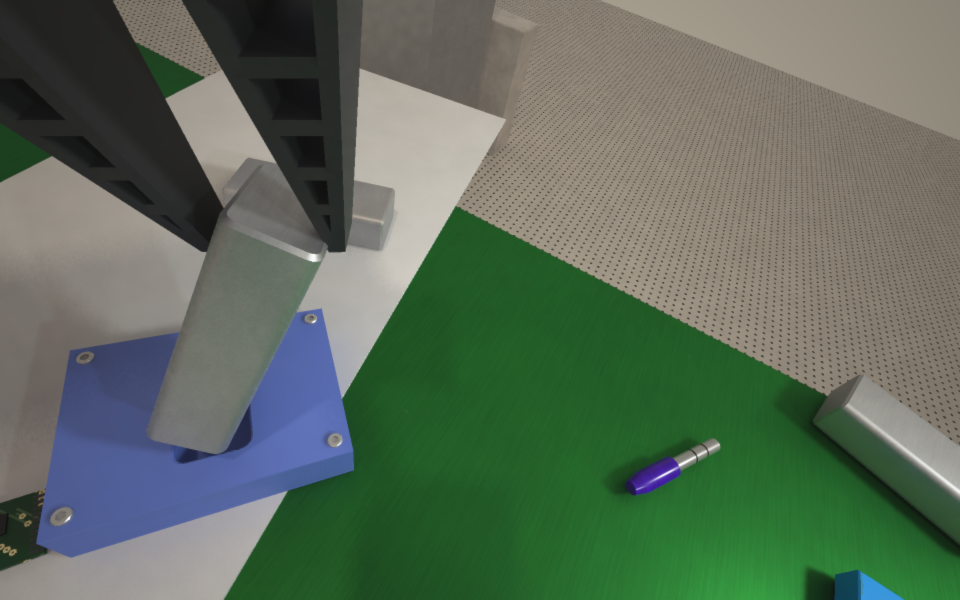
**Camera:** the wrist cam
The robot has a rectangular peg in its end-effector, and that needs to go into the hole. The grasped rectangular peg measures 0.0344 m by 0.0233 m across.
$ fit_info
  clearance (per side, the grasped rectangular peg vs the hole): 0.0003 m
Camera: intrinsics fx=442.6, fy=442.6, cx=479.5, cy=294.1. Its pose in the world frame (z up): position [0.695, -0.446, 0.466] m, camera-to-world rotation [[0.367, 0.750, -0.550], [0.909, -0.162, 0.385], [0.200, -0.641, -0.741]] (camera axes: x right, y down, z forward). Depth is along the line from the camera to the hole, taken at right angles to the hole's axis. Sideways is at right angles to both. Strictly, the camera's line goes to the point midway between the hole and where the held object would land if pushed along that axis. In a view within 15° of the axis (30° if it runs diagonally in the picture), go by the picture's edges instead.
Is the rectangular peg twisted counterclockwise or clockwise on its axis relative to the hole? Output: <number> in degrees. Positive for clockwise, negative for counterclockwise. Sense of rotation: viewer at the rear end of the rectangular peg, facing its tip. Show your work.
Across its tip, its midline runs from (171, 396) to (237, 413)
Matched to the hole, that would run from (168, 405) to (238, 404)
So it's rolled about 21° clockwise
Final answer: +21

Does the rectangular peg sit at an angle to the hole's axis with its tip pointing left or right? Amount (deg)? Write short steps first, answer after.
Tip at (205, 405)
50 mm back along its center line: (248, 303)
If it were straight, that would be at (154, 316)
The difference has a component of 89.6 px right
At about 4.23 px/mm, that's 89.6 / 4.23 = 21.2 mm
Its rear end leans asin(21.2 / 50) = 25° that way, so its tip points left
Final answer: left, 25°

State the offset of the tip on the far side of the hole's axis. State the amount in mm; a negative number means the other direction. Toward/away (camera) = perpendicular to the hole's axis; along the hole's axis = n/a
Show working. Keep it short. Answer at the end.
Tip at (205, 405), hole at (211, 409)
Gap along the axis ≈ 11.7 mm
Pushed straight in, it lands at (213, 419)
Its miss has a component of 10.4 px toward the camera
Scale that way ≈ 2.38 px/mm
Offset = 10.4 / 2.38 = 4.4 mm
Final answer: -4.4

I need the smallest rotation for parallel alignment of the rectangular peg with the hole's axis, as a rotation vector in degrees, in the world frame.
[25, 4, 0]

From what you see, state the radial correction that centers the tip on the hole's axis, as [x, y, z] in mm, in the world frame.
[-4.5, -0.5, 0.0]
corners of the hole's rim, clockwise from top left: (174, 375), (244, 362), (251, 444), (172, 465)
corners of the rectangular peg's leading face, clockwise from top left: (191, 361), (251, 379), (220, 454), (147, 437)
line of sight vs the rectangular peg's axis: 36°
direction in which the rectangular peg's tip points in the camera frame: [-0.54, 0.70, 0.47]
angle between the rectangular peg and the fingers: 39°
